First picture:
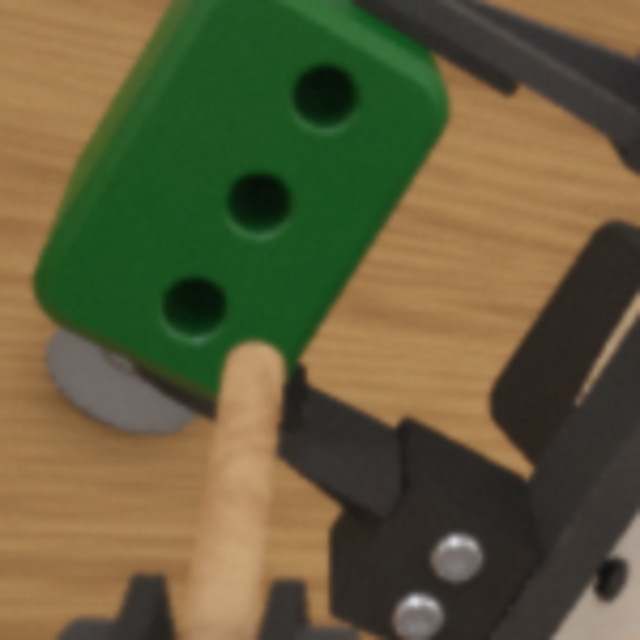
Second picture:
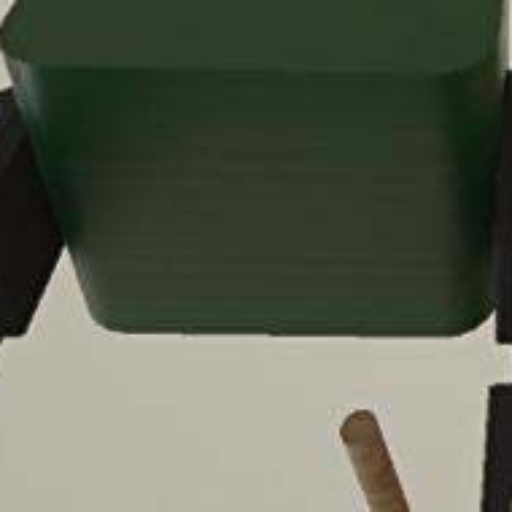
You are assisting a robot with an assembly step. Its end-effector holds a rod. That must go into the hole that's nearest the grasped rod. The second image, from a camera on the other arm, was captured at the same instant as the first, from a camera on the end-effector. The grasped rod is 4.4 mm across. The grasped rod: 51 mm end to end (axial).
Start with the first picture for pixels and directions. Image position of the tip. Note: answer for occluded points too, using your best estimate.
x=255, y=368
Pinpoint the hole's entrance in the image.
x=258, y=205
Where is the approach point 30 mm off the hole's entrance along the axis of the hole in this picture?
x=255, y=322
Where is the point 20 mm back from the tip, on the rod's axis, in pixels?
x=233, y=521
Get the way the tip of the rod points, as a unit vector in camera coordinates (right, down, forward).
[-0.14, -0.46, 0.88]
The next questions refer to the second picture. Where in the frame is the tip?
x=358, y=427
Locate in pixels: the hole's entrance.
x=307, y=244
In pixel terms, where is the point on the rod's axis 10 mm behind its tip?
x=377, y=475
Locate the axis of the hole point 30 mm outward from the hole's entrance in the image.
x=332, y=411
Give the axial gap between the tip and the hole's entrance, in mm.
30.0
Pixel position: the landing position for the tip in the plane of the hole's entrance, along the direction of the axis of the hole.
x=337, y=260
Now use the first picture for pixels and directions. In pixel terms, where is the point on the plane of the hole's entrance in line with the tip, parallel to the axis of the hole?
x=258, y=244
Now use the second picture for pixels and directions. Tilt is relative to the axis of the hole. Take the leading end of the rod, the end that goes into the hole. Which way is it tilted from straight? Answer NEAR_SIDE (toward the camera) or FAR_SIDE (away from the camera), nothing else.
FAR_SIDE
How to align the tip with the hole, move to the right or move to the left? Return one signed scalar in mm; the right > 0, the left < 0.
-2.6
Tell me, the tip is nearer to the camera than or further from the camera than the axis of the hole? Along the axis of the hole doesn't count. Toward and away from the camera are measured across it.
nearer
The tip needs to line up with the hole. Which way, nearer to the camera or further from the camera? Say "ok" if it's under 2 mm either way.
further
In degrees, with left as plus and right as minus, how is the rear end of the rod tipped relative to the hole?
-8°
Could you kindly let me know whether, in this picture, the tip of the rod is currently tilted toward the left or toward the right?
The tip is tilted toward the left.
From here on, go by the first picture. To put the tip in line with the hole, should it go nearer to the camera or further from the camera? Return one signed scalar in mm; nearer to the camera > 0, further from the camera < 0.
3.8
